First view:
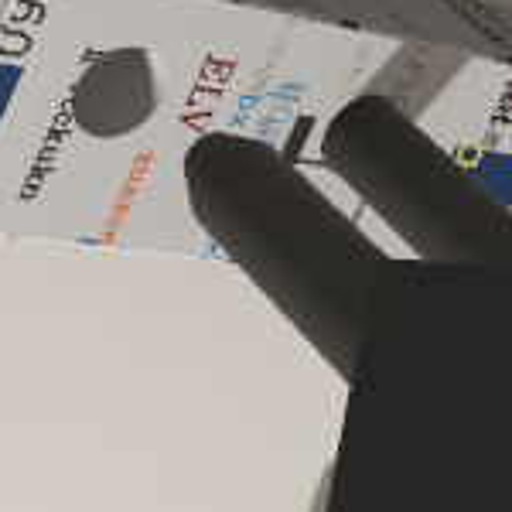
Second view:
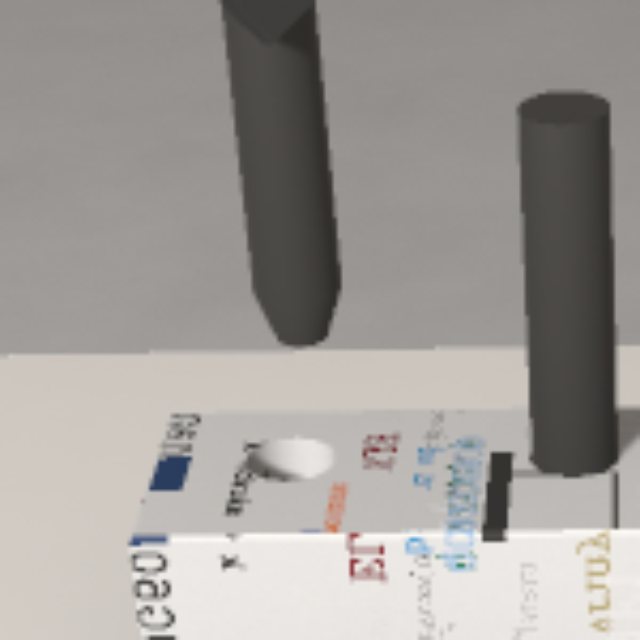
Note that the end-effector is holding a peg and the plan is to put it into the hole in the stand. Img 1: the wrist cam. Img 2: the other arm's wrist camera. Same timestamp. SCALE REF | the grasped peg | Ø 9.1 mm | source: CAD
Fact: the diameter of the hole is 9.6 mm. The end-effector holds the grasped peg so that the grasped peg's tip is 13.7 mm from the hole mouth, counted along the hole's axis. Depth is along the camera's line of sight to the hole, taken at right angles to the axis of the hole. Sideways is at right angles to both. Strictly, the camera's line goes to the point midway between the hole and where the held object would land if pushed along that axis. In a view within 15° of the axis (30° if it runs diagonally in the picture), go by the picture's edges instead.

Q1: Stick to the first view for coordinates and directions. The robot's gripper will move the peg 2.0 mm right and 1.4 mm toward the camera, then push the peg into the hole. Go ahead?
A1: No. That move goes the wrong way. Shift the peg 2.0 mm left and 1.4 mm toward the camera. Then guide it straight in.
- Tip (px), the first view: (210,158)
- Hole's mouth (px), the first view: (119,92)
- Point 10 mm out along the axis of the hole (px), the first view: (166,144)
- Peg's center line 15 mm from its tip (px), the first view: (291,240)
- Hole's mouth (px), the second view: (290,459)
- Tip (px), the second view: (302,336)
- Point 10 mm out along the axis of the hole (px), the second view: (282,373)
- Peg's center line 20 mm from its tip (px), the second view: (283,151)
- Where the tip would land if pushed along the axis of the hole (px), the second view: (312,454)
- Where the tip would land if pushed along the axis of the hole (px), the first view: (143,86)
